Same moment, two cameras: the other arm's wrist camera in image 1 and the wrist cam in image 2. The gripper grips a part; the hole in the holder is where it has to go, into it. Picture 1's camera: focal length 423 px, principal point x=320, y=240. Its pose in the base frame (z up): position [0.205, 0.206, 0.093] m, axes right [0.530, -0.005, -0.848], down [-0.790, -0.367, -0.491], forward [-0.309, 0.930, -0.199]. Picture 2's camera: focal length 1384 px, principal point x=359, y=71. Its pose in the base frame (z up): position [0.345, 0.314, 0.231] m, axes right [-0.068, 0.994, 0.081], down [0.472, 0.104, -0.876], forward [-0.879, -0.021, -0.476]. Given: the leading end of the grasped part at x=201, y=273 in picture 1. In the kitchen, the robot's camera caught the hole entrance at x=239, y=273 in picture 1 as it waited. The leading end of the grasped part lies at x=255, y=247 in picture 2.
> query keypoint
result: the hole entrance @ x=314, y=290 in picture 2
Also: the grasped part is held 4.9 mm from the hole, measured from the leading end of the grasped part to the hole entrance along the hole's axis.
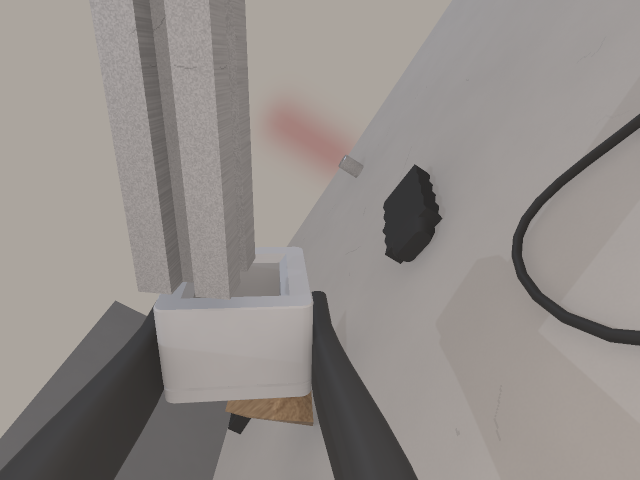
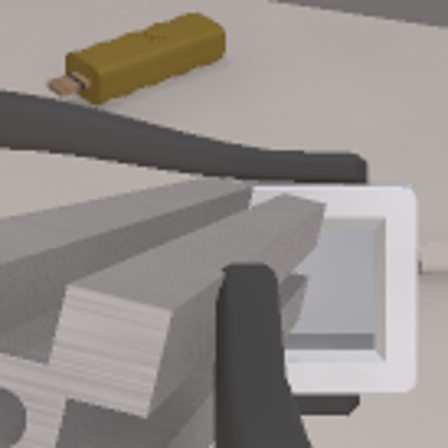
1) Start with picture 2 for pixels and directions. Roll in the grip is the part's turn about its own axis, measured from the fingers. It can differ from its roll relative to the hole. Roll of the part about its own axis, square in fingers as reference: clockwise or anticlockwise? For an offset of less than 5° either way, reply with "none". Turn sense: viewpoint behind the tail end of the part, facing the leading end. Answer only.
Clockwise
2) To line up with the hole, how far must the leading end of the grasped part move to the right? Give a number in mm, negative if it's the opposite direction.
10
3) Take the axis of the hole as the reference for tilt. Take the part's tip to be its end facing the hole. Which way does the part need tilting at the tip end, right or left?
Left
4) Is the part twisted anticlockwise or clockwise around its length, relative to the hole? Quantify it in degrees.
13° clockwise
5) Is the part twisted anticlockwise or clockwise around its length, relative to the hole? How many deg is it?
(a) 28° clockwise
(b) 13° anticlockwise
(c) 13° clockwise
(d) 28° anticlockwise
c
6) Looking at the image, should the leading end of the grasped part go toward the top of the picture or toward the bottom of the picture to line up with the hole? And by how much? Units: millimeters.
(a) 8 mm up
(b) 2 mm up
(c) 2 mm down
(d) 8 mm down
d
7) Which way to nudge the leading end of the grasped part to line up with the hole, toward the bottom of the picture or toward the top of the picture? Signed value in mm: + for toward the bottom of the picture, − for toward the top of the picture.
8
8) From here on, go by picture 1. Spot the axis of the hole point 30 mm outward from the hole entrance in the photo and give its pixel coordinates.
x=234, y=156
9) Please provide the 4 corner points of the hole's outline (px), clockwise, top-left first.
x=204, y=257, x=279, y=256, x=280, y=291, x=191, y=294
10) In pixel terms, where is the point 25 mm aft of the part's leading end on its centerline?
x=191, y=166
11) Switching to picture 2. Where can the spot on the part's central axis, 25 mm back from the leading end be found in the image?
x=234, y=261
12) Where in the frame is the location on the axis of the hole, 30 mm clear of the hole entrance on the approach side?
x=304, y=314
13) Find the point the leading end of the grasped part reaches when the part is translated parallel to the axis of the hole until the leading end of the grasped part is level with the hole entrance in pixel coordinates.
x=257, y=244
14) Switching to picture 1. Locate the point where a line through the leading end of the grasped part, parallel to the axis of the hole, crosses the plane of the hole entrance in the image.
x=203, y=292
